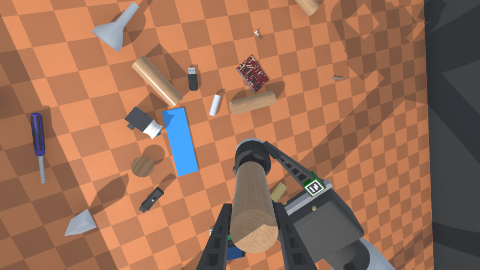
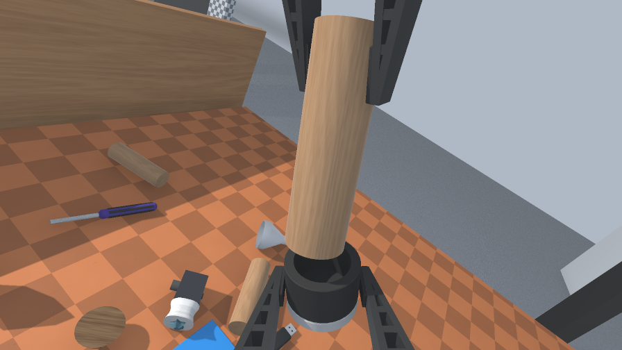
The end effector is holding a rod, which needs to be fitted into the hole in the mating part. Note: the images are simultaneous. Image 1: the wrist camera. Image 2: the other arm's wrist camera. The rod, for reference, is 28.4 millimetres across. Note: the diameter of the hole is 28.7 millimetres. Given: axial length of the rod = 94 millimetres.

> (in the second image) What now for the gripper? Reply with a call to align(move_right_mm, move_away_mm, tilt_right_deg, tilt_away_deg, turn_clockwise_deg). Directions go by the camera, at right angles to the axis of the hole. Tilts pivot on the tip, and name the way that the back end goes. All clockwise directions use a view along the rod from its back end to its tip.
align(3.8, 0.7, -9, -11, 0)
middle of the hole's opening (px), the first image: (252, 165)
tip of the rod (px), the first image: (250, 175)
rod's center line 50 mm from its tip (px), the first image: (252, 197)
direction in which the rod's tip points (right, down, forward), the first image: [0.03, -0.18, 0.98]
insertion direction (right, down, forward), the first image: [0.02, -0.41, 0.91]
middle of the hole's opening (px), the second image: (322, 259)
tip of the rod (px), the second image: (314, 242)
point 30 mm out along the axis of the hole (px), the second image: (322, 209)
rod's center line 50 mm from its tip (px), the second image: (332, 139)
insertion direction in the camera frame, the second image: [0.01, 0.88, 0.47]
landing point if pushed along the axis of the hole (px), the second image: (314, 260)
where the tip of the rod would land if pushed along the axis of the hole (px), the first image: (250, 168)
